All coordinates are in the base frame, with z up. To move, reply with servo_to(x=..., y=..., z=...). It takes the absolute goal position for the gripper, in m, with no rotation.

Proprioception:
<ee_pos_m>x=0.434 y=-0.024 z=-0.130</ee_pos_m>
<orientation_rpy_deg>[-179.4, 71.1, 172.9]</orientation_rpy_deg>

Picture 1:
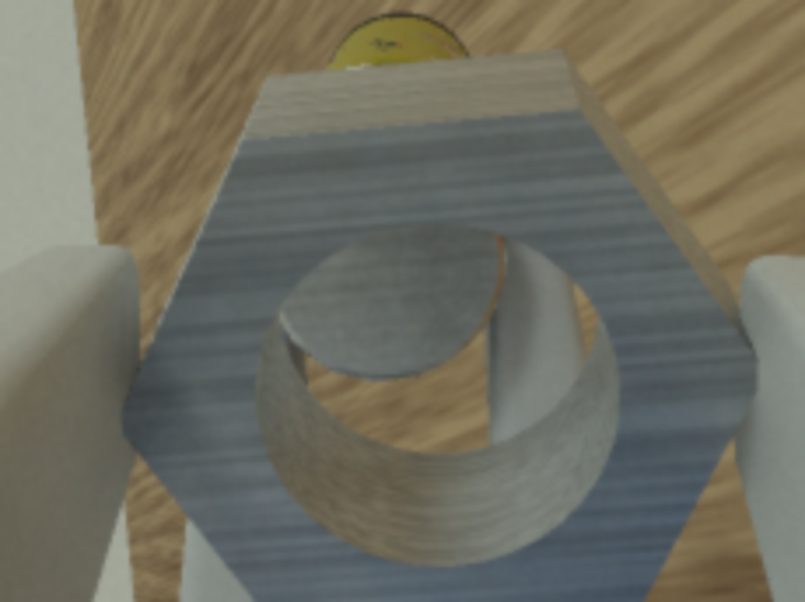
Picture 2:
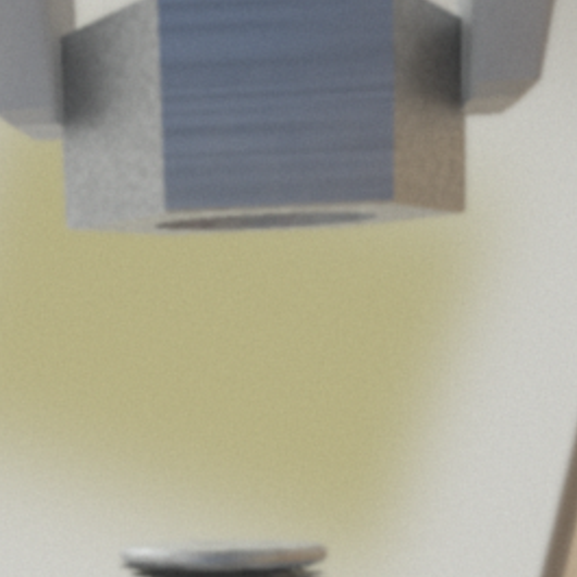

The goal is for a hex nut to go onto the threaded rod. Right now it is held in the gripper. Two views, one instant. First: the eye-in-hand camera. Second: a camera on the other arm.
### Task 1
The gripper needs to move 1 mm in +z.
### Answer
servo_to(x=0.434, y=-0.024, z=-0.129)
